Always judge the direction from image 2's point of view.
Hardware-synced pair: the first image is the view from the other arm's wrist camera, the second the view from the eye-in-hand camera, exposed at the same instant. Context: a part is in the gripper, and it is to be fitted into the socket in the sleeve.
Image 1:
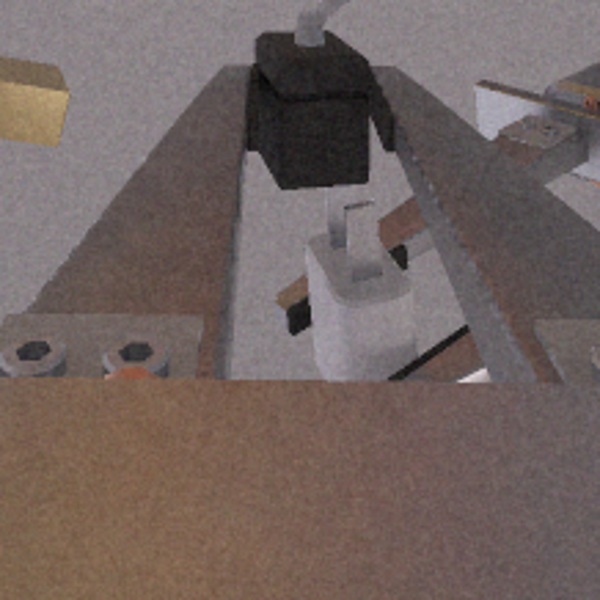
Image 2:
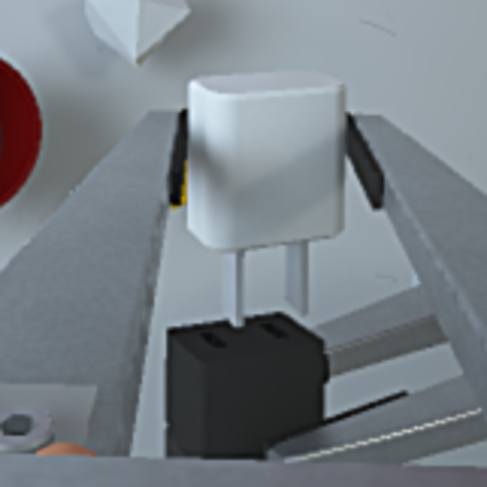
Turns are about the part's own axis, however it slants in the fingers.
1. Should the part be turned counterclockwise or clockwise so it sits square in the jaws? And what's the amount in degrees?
Clockwise, 22°
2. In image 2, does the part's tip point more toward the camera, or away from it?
Away
